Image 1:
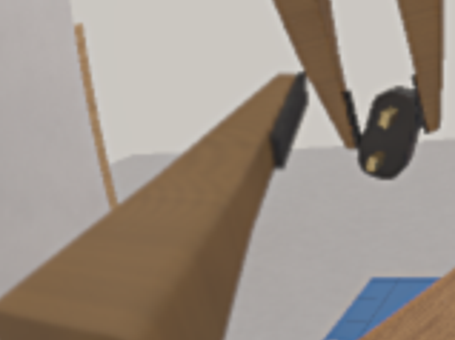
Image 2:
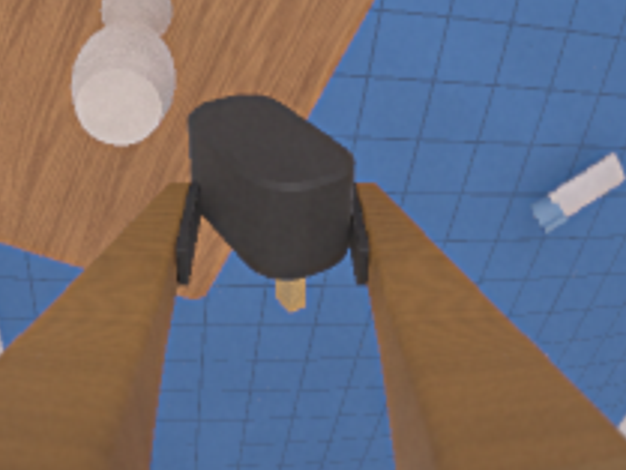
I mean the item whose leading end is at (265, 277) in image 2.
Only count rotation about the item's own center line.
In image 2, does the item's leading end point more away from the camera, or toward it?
Away
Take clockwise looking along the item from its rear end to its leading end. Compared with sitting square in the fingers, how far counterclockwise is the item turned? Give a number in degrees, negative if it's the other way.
31
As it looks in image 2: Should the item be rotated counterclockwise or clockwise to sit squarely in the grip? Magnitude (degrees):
Clockwise, 31°
